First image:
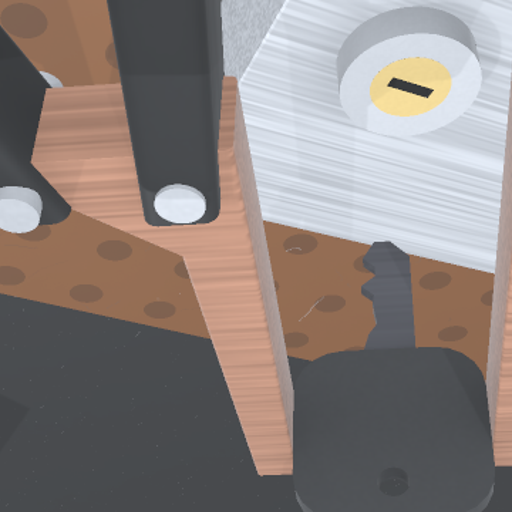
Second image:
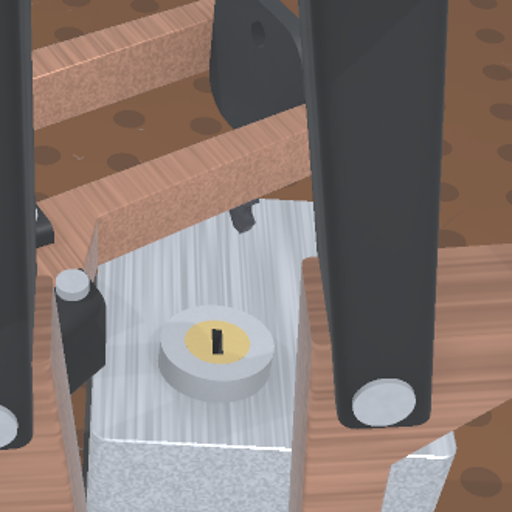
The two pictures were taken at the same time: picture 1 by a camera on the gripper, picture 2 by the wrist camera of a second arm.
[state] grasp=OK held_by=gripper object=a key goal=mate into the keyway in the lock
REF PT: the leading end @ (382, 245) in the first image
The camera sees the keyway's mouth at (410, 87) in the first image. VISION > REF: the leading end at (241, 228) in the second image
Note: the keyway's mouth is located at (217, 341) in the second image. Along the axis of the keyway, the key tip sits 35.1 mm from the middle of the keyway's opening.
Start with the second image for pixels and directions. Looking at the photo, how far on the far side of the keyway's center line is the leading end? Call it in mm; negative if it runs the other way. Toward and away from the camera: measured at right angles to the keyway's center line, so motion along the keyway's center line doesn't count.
-10
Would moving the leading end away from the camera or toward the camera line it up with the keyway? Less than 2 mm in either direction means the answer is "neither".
Away
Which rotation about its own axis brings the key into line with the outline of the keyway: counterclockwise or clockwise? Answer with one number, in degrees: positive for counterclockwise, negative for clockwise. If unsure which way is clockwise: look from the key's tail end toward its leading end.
-31
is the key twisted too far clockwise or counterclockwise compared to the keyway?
counterclockwise
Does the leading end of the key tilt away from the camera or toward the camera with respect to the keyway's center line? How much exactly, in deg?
6° away
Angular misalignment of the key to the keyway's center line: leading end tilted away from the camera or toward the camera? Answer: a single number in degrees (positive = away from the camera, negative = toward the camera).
6
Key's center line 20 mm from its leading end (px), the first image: (387, 358)
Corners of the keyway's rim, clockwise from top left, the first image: (393, 76), (434, 89), (427, 98), (386, 85)
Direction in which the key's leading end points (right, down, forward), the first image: [0.00, -0.81, 0.58]
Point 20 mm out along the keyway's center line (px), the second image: (229, 262)
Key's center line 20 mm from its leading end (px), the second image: (252, 136)
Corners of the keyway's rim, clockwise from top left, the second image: (211, 329), (222, 329), (223, 355), (212, 354)
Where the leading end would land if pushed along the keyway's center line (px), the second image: (218, 374)
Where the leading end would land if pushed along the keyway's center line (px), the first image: (358, 71)
